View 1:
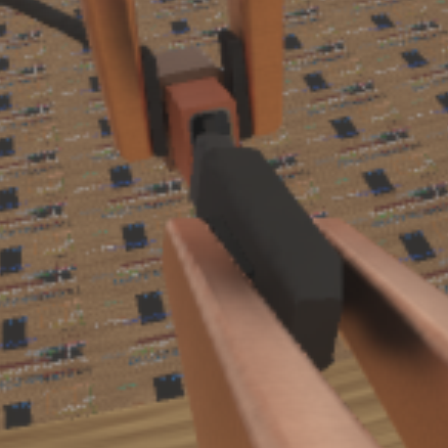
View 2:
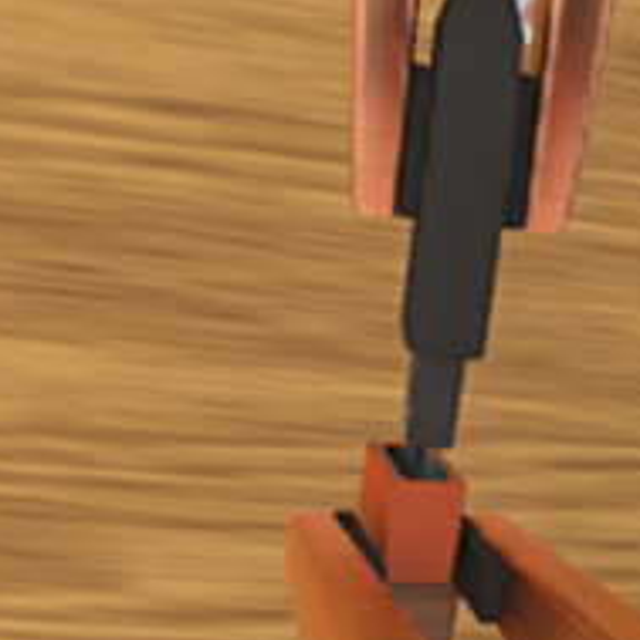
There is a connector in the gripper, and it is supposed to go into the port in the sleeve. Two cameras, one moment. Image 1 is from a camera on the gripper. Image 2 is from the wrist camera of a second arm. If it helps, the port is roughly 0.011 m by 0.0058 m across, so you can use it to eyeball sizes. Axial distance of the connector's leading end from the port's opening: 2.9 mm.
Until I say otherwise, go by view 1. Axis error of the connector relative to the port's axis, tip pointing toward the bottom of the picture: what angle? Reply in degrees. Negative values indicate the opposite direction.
-0.7

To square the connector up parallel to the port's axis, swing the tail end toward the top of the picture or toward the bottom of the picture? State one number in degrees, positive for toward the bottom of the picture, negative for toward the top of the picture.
-0.7

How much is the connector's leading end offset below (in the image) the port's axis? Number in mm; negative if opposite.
2.2

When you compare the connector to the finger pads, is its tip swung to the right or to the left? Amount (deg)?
0.4° right

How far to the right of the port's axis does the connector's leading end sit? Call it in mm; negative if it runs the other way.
-1.2

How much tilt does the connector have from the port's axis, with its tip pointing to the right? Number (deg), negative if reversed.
0.4

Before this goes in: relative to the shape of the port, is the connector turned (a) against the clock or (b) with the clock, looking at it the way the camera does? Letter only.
b
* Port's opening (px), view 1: (213, 146)
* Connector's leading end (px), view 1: (209, 167)
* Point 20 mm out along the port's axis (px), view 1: (247, 195)
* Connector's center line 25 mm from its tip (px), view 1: (252, 235)
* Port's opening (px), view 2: (415, 462)
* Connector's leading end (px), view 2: (426, 433)
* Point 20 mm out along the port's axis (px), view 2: (439, 293)
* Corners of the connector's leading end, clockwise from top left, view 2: (401, 416), (446, 421), (453, 451), (405, 446)
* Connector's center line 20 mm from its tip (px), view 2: (450, 264)
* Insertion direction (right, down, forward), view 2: [-0.07, 0.98, 0.18]
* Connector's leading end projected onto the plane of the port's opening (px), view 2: (423, 456)
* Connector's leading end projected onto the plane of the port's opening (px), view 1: (204, 160)

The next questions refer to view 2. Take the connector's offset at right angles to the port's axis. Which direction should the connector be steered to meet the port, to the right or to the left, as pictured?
It should be steered to the left.

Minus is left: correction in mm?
-0.8 mm
